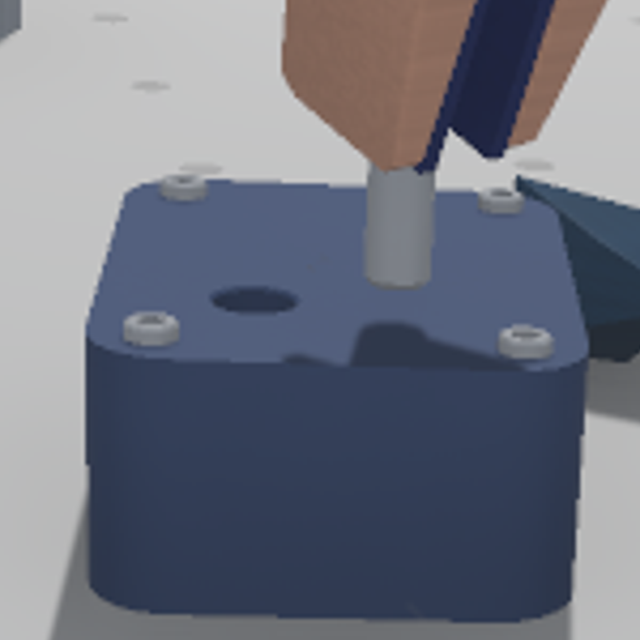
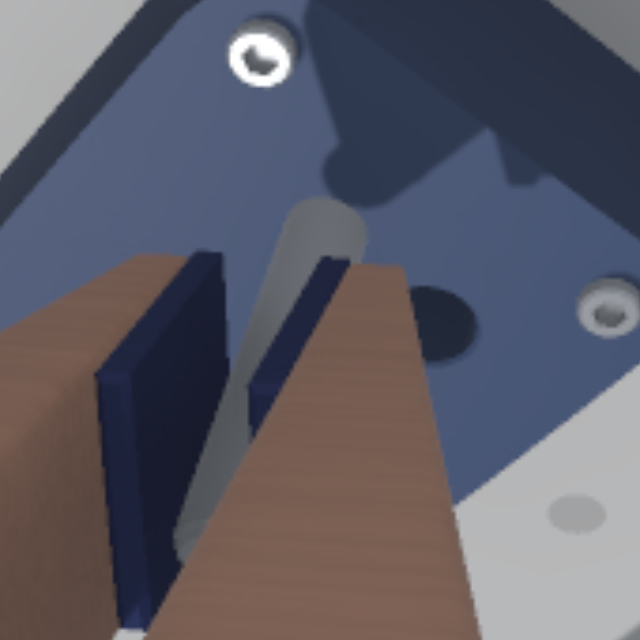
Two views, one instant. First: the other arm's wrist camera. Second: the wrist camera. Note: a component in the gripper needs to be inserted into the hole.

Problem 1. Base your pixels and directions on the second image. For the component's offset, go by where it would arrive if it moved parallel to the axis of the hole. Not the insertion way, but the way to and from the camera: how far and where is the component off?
10.0 mm too close to the camera
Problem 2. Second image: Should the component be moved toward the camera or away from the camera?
away from the camera
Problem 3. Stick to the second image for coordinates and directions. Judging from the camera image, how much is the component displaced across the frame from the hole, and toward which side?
8.2 mm toward the left
